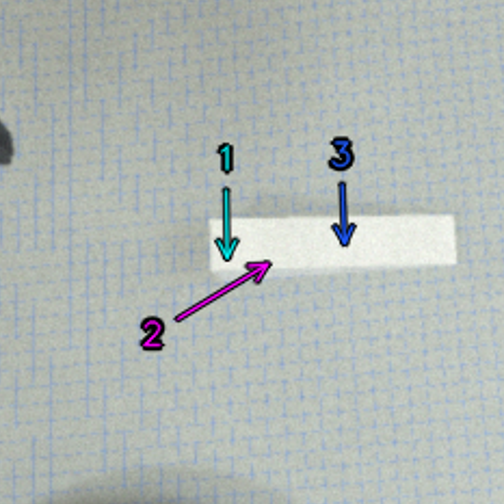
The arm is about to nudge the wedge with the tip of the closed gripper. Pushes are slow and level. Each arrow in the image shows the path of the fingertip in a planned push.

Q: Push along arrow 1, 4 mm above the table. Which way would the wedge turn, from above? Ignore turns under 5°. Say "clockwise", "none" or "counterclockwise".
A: counterclockwise
